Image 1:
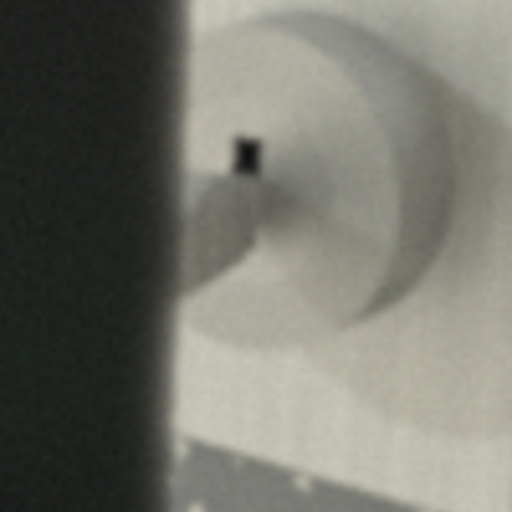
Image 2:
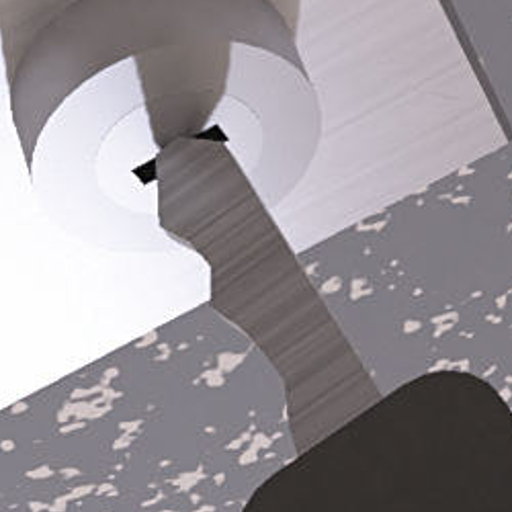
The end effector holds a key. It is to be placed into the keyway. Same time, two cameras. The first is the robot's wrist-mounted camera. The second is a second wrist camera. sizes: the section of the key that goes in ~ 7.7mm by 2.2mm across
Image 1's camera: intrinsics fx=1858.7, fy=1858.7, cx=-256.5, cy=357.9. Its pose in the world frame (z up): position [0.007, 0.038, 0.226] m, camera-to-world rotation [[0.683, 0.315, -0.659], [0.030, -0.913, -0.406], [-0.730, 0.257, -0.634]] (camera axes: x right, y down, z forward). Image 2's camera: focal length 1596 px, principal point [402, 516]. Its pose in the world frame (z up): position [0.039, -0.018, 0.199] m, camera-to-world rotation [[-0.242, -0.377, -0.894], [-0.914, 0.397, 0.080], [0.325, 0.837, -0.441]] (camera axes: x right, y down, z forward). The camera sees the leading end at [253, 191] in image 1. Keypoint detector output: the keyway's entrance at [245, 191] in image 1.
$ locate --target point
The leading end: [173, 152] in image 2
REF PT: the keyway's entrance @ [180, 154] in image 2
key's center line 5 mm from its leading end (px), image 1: [213, 217]
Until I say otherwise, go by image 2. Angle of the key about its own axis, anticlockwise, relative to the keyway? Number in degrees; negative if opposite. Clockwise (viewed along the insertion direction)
0
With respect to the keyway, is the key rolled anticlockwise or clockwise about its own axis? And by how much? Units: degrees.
0 deg
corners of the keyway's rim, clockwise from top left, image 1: [233, 134], [263, 139], [256, 248], [227, 242]
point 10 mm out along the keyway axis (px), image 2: [214, 250]
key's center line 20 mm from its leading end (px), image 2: [280, 331]
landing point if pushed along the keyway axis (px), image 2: [172, 149]
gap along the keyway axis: 0 mm
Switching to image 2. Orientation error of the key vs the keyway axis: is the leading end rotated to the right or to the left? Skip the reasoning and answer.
left
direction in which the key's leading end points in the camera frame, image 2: [-0.46, -0.76, 0.47]
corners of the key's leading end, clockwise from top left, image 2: [155, 154], [179, 136], [191, 151], [168, 168]
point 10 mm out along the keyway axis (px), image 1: [162, 221]
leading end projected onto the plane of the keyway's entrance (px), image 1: [256, 190]
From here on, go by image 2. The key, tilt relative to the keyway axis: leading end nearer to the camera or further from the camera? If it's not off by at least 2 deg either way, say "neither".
further
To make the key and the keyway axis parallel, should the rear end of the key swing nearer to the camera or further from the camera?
further
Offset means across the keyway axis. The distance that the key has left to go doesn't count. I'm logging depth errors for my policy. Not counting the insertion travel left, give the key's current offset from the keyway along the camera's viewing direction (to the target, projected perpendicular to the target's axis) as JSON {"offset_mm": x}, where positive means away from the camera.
{"offset_mm": -1}
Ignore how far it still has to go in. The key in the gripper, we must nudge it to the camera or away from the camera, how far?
Away from the camera, 1 mm.
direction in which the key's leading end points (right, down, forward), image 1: [0.71, -0.40, 0.58]
